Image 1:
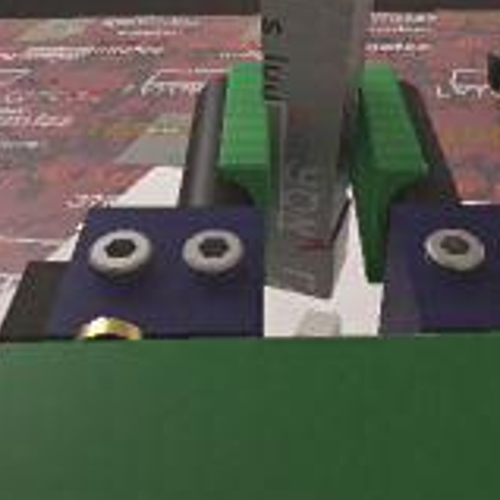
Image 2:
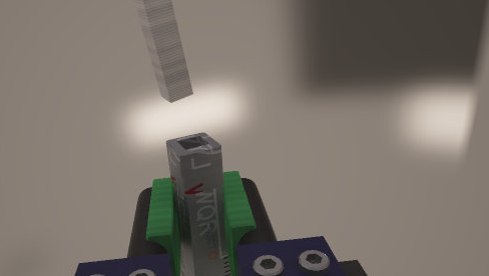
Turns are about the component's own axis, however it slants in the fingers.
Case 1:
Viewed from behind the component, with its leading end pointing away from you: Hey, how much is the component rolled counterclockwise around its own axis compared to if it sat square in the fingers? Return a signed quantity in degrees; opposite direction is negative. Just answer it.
-19

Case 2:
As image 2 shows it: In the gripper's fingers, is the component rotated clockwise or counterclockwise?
counterclockwise

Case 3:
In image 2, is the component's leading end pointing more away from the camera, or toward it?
toward

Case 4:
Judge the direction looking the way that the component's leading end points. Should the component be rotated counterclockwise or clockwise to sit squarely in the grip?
counterclockwise
